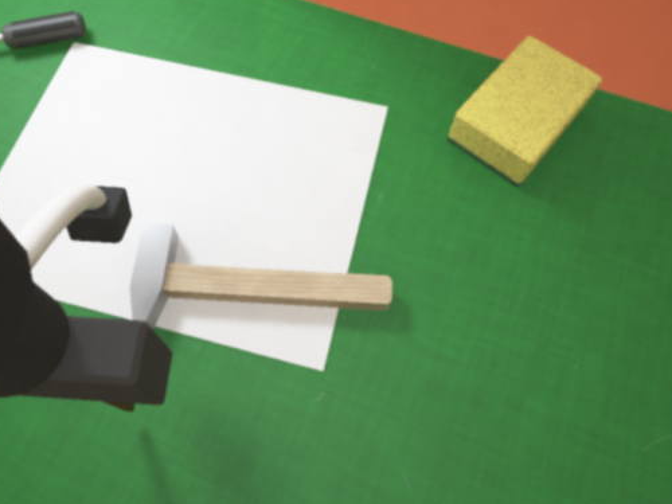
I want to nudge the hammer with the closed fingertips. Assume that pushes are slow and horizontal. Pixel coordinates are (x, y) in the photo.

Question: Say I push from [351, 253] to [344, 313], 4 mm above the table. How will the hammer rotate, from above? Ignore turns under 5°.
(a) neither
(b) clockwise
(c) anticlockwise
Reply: b
